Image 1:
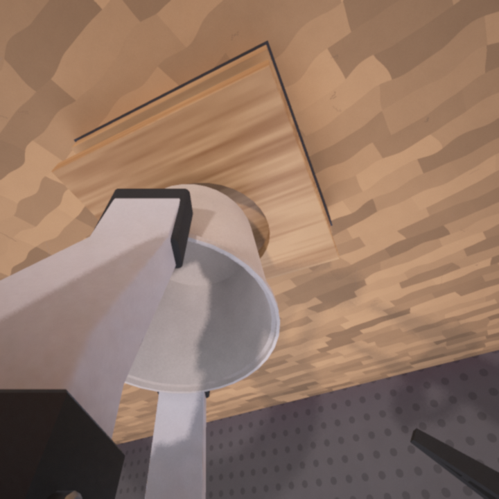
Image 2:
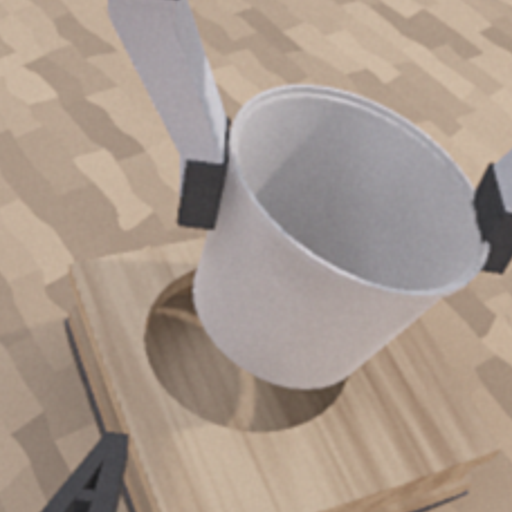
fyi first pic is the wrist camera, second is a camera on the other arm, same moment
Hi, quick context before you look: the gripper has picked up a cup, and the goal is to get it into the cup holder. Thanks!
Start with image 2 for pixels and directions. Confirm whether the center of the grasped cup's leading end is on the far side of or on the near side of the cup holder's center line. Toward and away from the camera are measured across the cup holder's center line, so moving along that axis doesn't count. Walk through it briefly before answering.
Image 2: leading end at (283, 308), cup holder at (249, 341)
Image 1: leading end at (193, 239), cup holder at (207, 236)
Let g be the gap along the axis, d the offset away from image 2's camera, and s the offset to the right in image 2
s ≈ 6.6 mm
In image 2 it looks 11.9 mm out along the axis: 0.62 g + 0.79 d - 0.02 s = 11.9
In image 1 it looks -6.1 mm across the axis (right is positive): -1.0 d + 0.03 s = -6.1
Solving: g = 11.4 mm, d = 6.3 mm
Answer: Far side

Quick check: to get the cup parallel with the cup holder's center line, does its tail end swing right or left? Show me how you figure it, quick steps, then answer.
Leading end at (283, 308)
50 mm back along its center line: (360, 190)
If it were straight, that would be at (324, 181)
The difference has a component of 36.5 px right
At about 4.08 px/mm, that's 36.5 / 4.08 = 8.9 mm
Its tail end leans asin(8.9 / 50) = 10° that way, so its leading end points left
Answer: Left
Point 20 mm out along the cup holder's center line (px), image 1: (203, 265)
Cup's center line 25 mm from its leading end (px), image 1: (184, 273)
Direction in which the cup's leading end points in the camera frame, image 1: [0.00, -0.55, 0.84]
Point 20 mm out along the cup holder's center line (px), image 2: (261, 298)
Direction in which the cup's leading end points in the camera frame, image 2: [-0.32, 0.54, 0.78]
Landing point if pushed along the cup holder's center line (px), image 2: (275, 331)
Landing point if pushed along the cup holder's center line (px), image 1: (196, 224)
